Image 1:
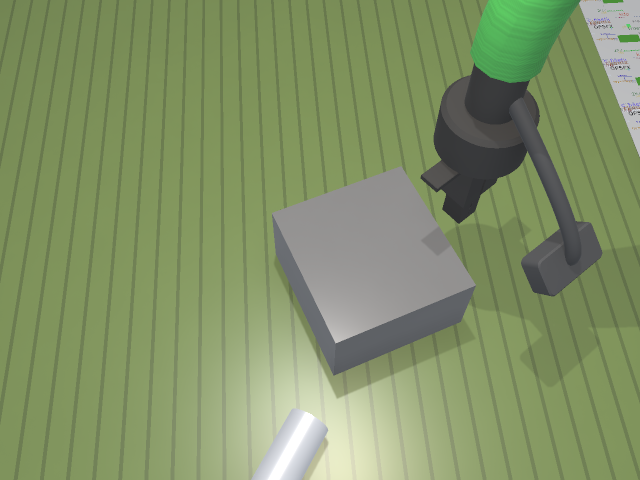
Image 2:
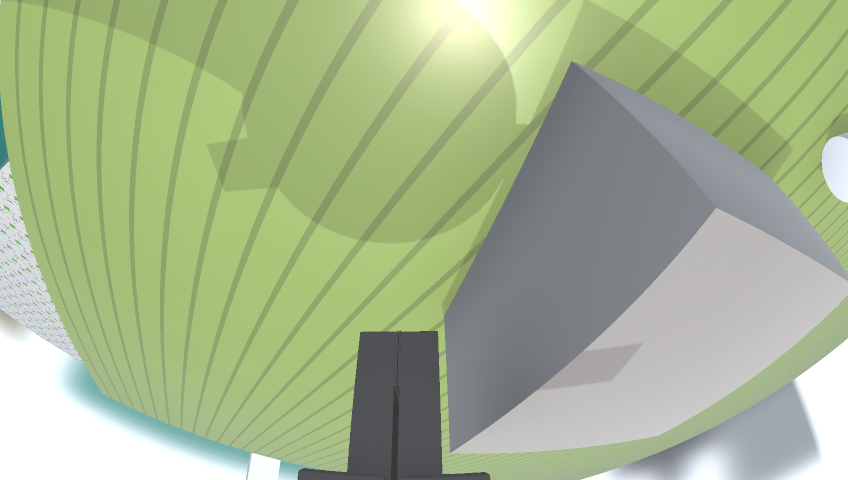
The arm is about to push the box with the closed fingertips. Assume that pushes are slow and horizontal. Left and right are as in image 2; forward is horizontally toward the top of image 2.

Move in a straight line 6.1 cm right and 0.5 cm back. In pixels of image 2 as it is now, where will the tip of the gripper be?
[571, 348]

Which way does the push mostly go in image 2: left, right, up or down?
right

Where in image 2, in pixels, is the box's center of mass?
[645, 310]

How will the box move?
It slides along with almost no turn.
